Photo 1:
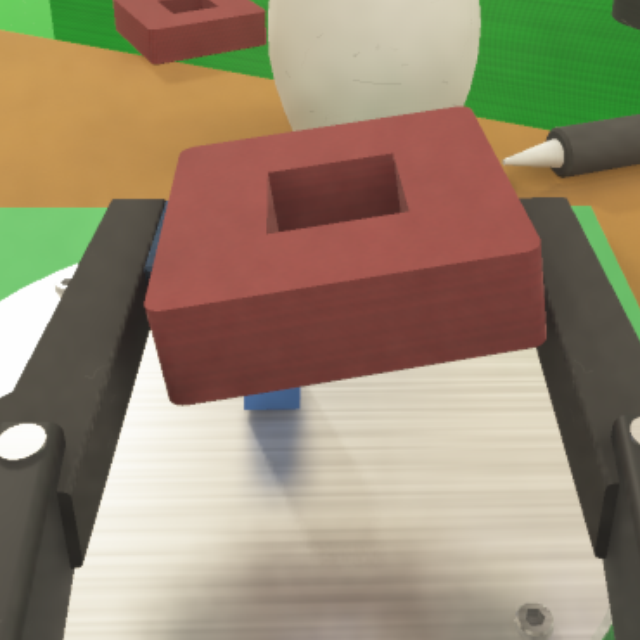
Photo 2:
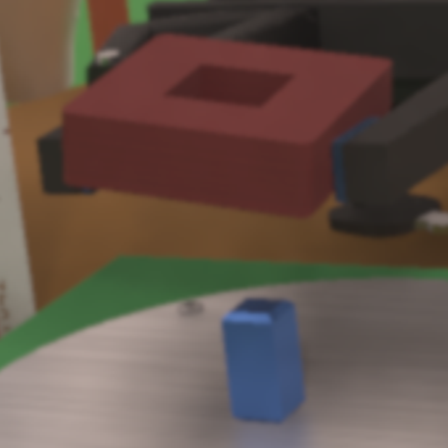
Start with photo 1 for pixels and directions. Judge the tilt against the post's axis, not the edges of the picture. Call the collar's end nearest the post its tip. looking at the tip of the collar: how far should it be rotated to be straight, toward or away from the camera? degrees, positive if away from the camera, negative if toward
+3°
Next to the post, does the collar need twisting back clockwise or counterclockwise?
clockwise
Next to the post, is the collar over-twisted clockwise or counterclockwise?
counterclockwise
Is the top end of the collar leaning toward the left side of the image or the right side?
Left side
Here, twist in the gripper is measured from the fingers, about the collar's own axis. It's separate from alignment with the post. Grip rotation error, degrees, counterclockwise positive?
+4°
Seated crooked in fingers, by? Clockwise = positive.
-4°
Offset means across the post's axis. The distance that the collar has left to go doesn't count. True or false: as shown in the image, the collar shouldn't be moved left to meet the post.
False
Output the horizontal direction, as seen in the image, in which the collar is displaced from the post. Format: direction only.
right
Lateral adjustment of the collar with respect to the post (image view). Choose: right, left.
Left
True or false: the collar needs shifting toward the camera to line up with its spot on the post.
False
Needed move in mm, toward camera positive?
-21.6 mm
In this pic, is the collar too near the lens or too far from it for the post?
Too near
